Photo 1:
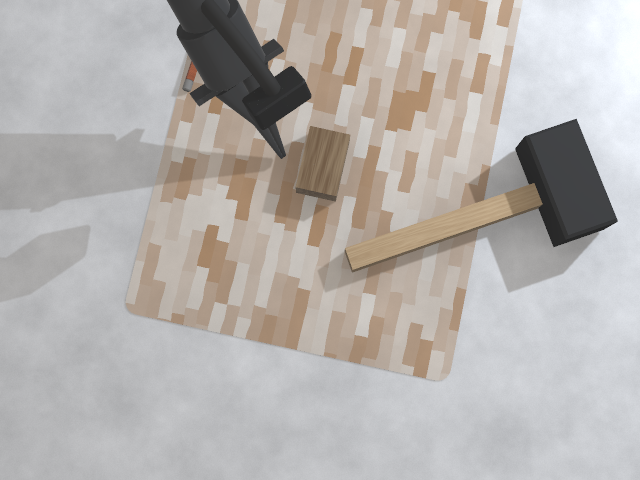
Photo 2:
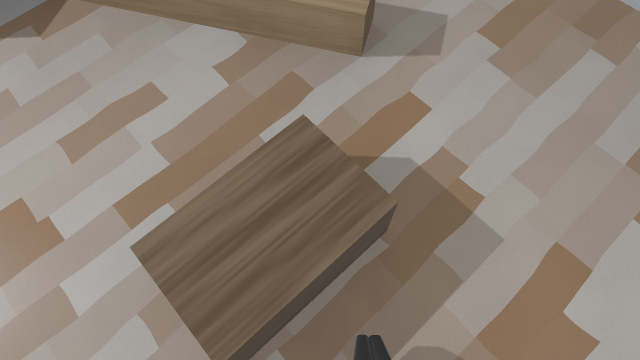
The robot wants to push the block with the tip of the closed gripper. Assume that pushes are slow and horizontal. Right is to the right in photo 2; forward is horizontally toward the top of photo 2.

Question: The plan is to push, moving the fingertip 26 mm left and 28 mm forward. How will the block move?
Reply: It slides along with almost no turn.
